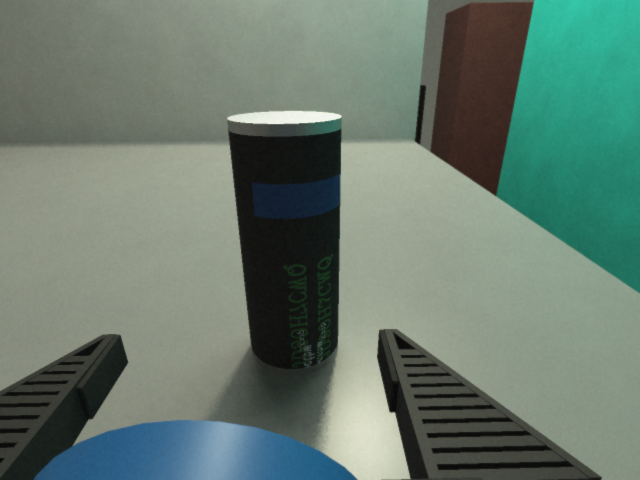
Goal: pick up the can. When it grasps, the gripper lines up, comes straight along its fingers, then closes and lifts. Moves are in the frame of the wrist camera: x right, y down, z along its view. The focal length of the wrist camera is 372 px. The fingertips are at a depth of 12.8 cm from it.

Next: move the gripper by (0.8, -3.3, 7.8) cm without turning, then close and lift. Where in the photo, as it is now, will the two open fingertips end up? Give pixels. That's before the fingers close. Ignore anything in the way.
(214, 247) and (370, 244)

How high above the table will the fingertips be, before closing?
6.5 cm

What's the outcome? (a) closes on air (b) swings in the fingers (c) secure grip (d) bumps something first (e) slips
c
